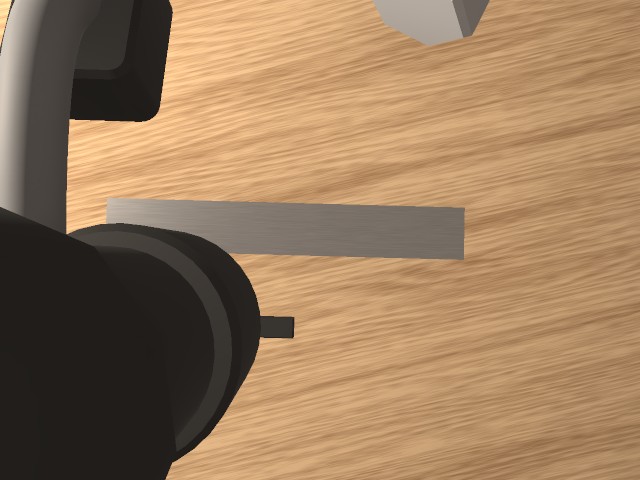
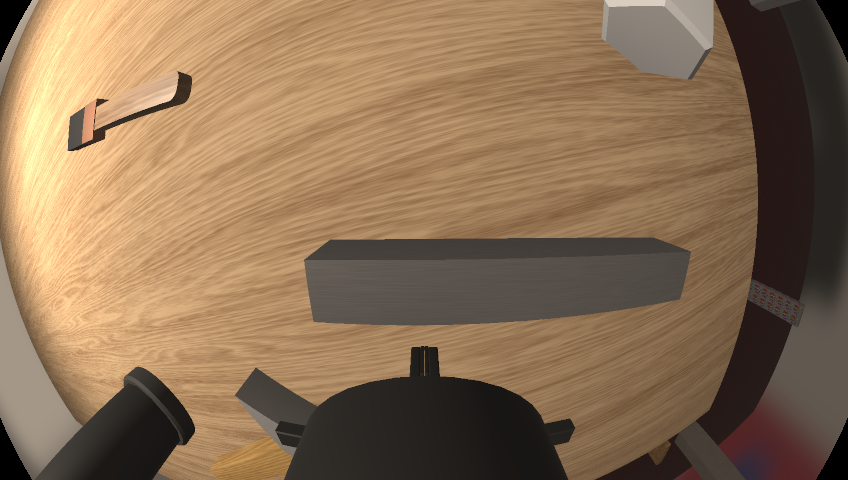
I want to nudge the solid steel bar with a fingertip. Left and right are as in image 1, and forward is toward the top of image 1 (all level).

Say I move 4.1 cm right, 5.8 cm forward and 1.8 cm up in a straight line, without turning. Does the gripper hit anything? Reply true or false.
true
